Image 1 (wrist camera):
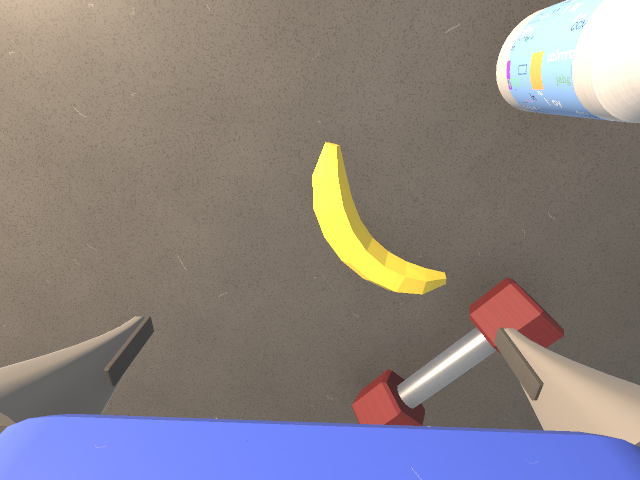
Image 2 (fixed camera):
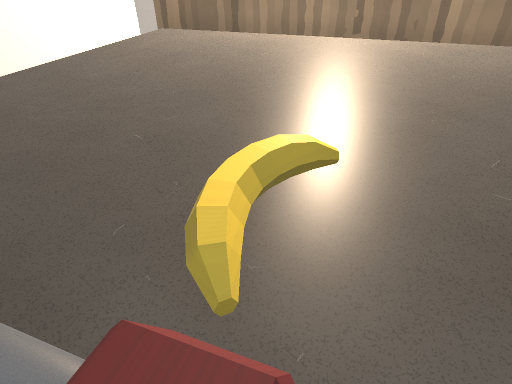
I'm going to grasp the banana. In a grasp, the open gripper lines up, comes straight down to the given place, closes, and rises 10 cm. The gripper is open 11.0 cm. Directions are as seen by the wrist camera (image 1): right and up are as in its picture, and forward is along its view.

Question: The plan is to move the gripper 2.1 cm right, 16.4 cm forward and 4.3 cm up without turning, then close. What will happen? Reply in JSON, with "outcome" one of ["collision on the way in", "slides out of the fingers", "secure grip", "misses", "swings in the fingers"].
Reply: {"outcome": "secure grip"}

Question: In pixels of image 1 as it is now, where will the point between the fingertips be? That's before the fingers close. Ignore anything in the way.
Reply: [346, 222]

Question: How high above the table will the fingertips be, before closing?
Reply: 1.0 cm

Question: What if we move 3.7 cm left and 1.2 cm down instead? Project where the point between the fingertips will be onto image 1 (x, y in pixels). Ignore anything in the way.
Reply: [208, 365]

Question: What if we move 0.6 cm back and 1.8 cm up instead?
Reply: [323, 275]
